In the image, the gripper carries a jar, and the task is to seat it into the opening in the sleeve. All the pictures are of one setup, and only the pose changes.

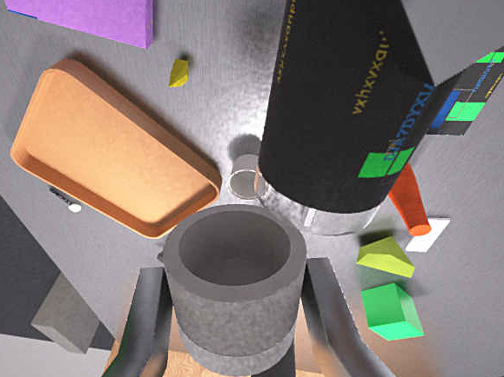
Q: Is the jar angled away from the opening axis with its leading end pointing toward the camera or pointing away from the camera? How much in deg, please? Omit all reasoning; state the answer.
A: away, 9°
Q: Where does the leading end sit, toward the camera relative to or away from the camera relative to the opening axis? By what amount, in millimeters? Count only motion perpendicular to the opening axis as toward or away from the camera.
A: toward, 7 mm
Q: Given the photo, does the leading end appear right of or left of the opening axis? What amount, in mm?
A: right, 23 mm
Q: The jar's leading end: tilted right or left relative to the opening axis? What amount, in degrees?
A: left, 8°
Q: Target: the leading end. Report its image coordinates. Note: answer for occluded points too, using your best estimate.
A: [310, 196]
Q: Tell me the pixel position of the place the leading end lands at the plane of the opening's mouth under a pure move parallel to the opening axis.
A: [301, 260]

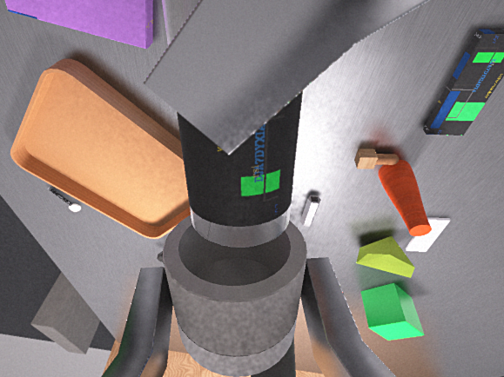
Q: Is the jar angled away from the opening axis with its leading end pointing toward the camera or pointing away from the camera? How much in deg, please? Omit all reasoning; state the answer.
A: 0°
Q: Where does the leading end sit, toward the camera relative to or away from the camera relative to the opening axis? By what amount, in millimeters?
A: 0 mm
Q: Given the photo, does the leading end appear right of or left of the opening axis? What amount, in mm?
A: right, 2 mm
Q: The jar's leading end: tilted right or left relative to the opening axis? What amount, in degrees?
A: 0°
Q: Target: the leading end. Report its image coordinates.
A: [240, 219]
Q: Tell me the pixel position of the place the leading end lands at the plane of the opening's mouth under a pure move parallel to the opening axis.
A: [240, 242]
